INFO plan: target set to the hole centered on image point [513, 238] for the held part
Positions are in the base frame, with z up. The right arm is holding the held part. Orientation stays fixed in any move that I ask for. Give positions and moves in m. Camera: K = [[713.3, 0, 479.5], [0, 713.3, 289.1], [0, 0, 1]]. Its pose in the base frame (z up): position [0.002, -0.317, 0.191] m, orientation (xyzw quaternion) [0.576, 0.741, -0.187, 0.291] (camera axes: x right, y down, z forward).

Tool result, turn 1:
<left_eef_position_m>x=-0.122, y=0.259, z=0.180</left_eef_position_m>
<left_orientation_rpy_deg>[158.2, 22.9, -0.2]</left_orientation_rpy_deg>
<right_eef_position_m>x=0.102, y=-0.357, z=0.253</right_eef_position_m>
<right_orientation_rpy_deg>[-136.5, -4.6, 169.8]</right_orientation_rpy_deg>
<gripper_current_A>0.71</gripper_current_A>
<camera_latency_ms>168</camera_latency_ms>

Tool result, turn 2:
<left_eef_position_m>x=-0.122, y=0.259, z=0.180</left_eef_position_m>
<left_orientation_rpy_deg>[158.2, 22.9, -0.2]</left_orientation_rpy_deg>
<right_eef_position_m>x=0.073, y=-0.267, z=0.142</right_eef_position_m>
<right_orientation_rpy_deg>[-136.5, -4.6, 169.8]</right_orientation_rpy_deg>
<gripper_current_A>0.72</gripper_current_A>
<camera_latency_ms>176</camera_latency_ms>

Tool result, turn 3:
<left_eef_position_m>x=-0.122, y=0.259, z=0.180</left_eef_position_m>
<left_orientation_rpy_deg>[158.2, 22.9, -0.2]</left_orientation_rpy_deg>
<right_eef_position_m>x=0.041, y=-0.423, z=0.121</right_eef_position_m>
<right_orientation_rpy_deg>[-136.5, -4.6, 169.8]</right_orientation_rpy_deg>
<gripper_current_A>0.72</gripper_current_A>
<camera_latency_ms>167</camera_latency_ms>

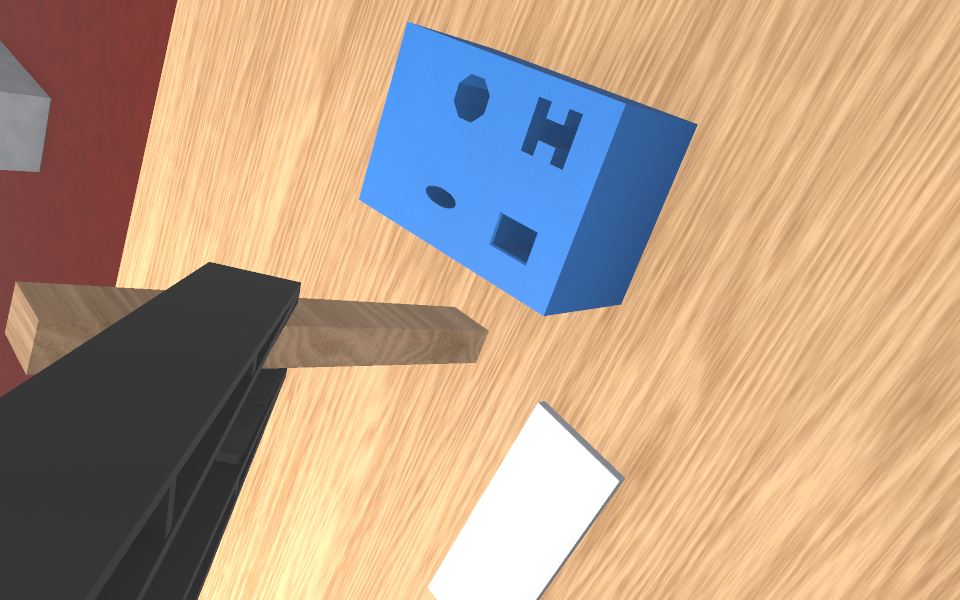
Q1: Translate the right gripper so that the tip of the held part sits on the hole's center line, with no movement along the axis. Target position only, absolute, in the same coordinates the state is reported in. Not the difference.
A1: x=0.021, y=-0.434, z=0.121
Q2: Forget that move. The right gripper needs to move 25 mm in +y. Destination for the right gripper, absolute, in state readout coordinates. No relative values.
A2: x=0.041, y=-0.398, z=0.121
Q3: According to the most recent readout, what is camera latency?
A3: 167 ms
